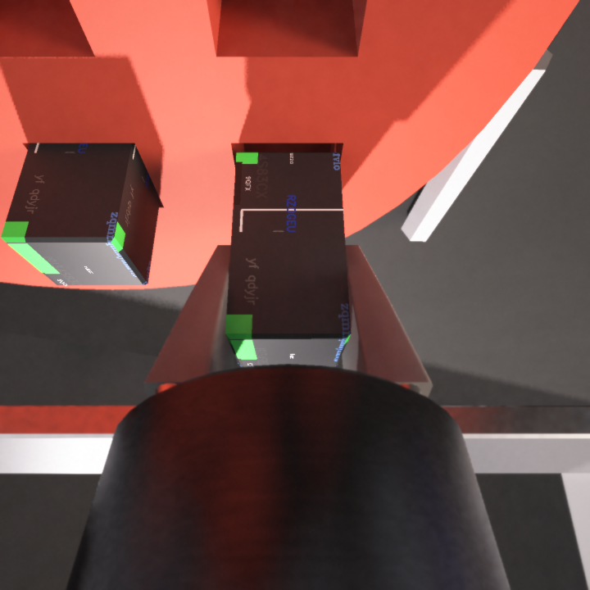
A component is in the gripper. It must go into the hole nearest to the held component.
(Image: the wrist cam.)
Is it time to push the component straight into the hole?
Yes. It's lined up and straight, so guide it straight in.

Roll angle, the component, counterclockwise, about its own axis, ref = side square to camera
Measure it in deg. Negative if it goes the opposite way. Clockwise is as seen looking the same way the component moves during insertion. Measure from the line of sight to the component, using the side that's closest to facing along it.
0.0
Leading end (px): (288, 182)
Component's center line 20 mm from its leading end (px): (288, 244)
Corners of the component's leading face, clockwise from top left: (240, 152), (335, 152), (327, 207), (248, 207)
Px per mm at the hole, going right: 3.6
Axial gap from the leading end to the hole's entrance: 0.0013 m
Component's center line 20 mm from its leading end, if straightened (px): (288, 244)
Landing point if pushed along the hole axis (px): (288, 178)
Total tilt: 0.0°
